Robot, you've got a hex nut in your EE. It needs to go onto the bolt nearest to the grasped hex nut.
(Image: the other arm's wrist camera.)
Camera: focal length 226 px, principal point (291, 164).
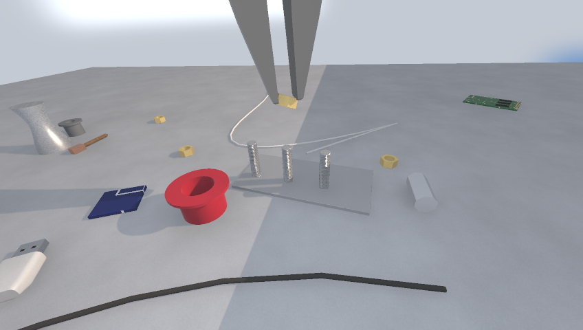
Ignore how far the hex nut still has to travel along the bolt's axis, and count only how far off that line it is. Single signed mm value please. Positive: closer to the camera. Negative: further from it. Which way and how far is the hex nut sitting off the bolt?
3.7

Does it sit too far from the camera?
No.

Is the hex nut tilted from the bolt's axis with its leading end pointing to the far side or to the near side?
Near side

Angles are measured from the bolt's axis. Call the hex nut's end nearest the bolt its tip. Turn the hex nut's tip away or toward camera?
away

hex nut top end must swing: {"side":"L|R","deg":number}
{"side":"L","deg":18}

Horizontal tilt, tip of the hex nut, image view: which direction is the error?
Left

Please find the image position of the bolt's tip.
(286, 147)

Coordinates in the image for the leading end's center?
(285, 106)

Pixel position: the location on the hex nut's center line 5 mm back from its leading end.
(287, 98)

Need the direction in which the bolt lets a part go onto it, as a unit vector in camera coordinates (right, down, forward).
[0.04, 0.84, 0.54]

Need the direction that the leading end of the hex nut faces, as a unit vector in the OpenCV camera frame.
[-0.26, 0.92, 0.29]

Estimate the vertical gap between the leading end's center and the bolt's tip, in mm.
32.2

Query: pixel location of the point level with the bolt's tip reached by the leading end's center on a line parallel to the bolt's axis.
(287, 149)

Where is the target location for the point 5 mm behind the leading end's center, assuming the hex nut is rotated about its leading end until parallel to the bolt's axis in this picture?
(284, 98)

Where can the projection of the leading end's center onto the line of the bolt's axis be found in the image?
(284, 104)
